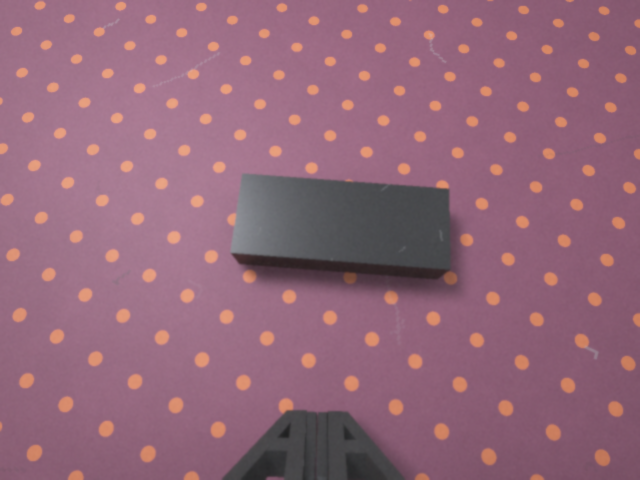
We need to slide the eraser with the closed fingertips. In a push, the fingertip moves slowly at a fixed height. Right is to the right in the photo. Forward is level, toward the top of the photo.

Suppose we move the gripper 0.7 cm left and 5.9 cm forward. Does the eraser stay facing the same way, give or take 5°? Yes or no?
No
